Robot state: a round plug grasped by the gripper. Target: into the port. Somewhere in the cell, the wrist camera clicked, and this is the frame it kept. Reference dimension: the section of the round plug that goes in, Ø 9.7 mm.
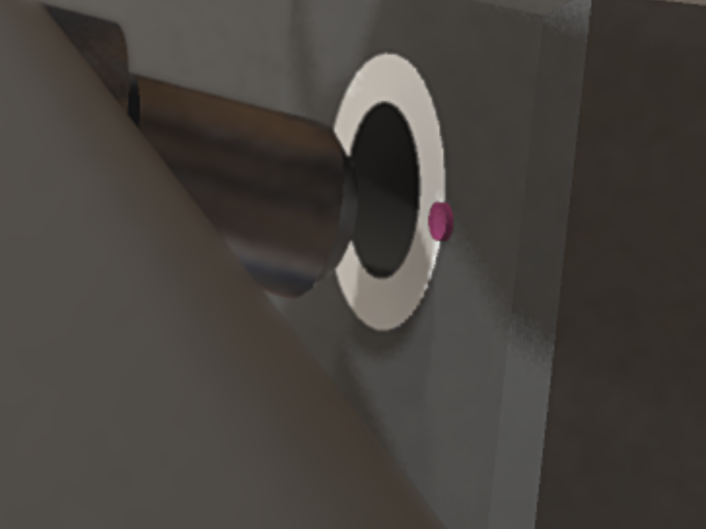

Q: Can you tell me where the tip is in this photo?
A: x=330, y=215
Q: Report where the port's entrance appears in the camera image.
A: x=381, y=189
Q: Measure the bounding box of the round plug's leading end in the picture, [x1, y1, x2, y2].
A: [303, 154, 358, 277]
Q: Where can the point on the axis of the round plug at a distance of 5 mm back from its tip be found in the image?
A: x=241, y=192
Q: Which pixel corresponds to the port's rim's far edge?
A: x=345, y=186
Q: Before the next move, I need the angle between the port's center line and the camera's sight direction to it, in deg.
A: 66.2
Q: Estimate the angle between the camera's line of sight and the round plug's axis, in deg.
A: 67.8
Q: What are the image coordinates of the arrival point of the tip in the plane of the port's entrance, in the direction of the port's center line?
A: x=403, y=224
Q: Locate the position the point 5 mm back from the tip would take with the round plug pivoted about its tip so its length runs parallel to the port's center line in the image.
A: x=240, y=205
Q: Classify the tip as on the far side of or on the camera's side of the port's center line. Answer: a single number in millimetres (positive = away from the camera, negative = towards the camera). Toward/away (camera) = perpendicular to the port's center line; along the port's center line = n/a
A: -2.9
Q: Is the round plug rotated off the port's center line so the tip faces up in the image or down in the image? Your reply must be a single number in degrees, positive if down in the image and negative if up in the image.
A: 8.0
